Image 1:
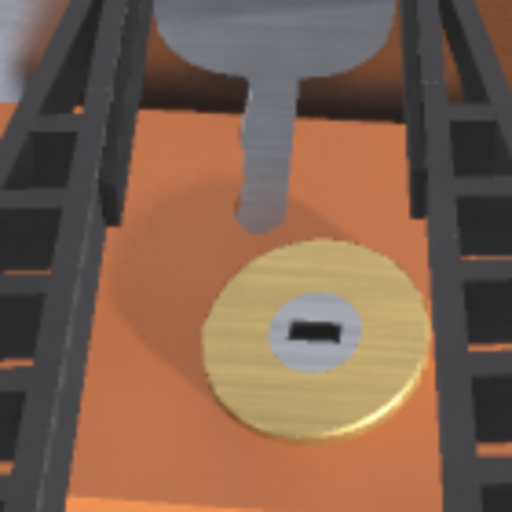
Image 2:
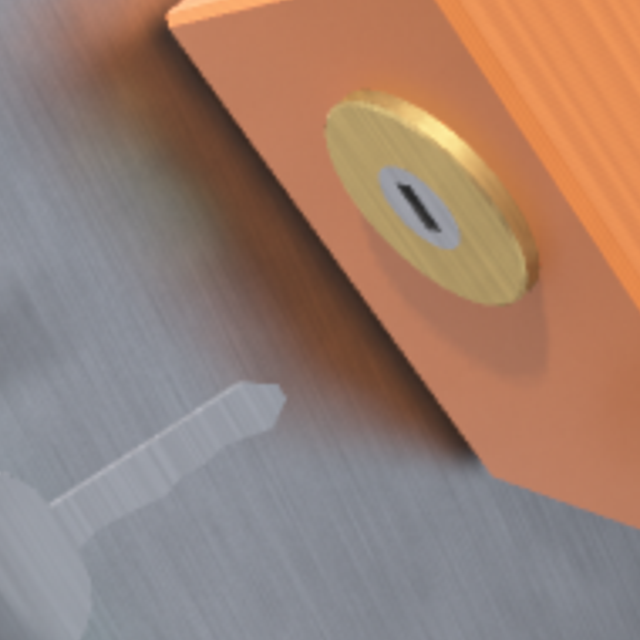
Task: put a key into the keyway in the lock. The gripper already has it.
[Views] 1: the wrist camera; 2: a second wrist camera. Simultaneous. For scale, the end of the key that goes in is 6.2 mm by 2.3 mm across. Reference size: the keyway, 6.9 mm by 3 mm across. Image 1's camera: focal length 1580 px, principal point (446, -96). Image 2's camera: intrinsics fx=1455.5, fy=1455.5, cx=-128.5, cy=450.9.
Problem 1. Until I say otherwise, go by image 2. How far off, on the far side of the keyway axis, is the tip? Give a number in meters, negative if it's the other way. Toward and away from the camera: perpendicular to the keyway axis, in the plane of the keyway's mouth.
-0.0011
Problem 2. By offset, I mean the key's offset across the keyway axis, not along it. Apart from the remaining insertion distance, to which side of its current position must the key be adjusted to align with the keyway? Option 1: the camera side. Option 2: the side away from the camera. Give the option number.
2
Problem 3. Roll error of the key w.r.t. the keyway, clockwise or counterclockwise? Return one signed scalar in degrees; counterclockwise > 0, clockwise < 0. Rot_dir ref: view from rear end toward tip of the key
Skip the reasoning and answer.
9
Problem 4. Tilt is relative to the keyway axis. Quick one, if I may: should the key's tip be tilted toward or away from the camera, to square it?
Toward
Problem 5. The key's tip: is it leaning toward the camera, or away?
away
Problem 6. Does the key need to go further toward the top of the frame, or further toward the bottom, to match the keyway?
Further toward the top
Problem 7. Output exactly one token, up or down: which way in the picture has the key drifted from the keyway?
down
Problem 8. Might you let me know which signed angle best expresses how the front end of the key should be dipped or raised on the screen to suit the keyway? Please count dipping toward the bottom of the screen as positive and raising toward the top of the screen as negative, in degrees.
-8°
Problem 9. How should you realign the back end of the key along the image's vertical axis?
Tilt it down
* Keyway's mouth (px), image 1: (315, 331)
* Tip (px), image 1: (257, 226)
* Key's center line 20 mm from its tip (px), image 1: (266, 118)
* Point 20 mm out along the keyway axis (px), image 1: (302, 239)
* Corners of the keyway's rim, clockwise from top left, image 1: (291, 320), (343, 323), (339, 343), (287, 339)
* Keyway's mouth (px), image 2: (419, 207)
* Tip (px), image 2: (278, 391)
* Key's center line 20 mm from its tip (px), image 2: (128, 487)
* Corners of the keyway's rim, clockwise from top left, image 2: (395, 183), (409, 184), (442, 231), (428, 230)
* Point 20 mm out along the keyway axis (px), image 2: (286, 323)
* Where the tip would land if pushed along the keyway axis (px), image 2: (453, 238)
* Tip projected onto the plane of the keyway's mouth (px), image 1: (279, 349)
